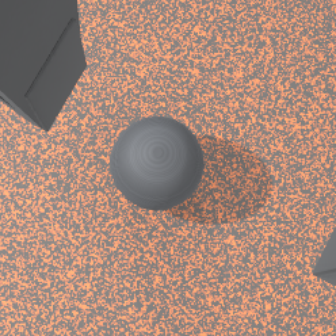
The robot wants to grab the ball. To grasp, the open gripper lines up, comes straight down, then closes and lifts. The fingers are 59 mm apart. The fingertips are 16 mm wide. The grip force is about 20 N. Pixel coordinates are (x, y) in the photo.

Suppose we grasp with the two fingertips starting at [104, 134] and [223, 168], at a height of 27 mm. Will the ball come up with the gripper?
Yes.
